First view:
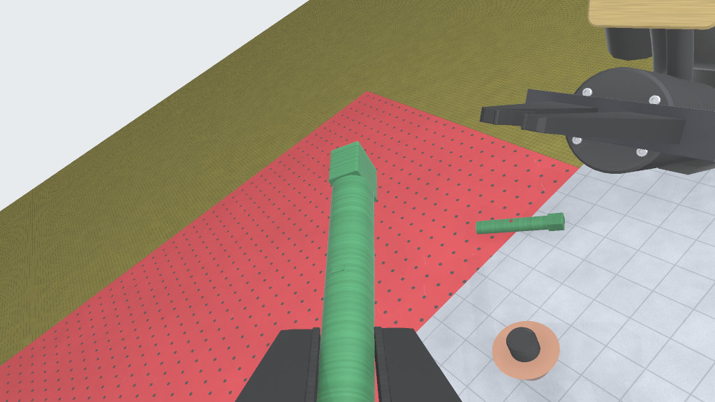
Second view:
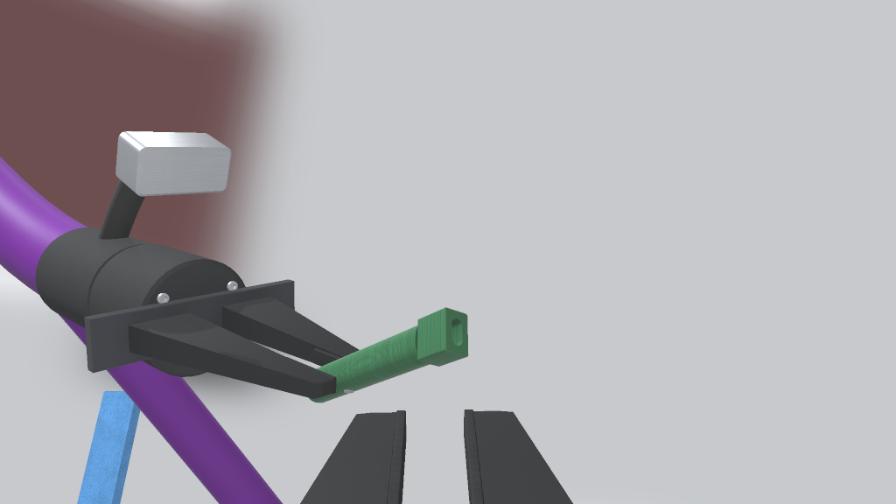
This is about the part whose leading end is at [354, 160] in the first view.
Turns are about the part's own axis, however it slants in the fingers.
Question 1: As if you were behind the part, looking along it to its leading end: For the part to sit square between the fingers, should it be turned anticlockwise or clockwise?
clockwise

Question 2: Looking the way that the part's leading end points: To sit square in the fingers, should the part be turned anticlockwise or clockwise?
clockwise
